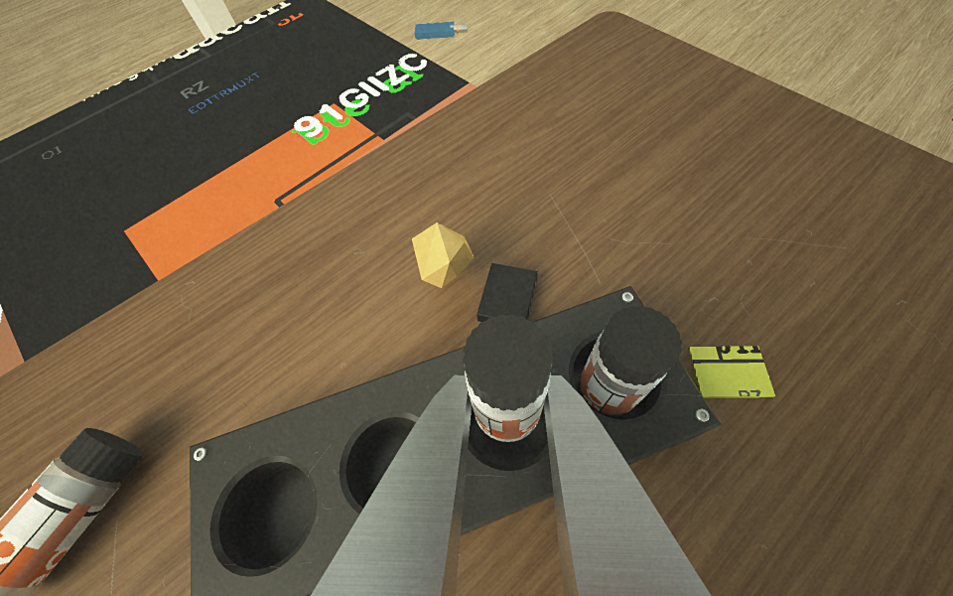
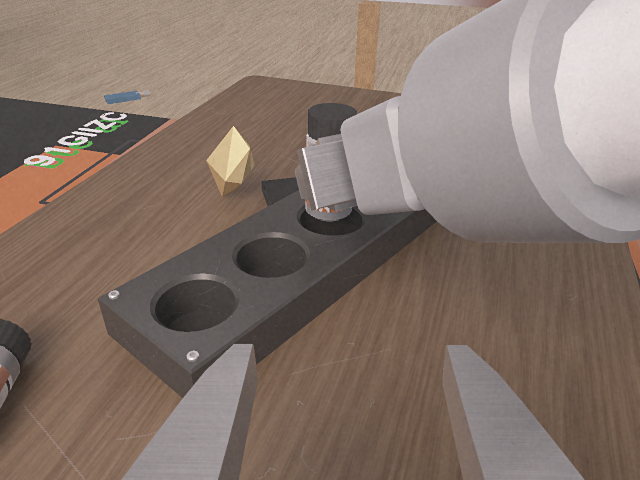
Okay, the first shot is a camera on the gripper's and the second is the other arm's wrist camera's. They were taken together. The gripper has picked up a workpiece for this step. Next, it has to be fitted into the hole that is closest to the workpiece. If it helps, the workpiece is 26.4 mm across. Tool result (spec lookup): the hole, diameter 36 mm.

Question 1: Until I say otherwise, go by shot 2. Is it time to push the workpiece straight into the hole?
Yes. It's lined up and straight, so push it straight in.
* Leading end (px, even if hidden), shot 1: (507, 408)
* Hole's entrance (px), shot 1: (507, 417)
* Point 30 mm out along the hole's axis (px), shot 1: (507, 396)
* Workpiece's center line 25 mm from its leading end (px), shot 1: (507, 390)
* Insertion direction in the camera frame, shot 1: [0.06, 0.49, 0.87]
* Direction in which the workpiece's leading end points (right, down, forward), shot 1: [0.06, 0.49, 0.87]
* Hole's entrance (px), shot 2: (331, 216)
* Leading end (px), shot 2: (328, 211)
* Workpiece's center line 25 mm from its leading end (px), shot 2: (330, 171)
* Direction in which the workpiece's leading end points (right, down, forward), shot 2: [-0.02, 0.83, 0.56]
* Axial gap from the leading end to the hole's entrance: 2 mm
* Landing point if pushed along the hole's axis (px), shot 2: (328, 213)
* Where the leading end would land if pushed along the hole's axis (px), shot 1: (507, 409)
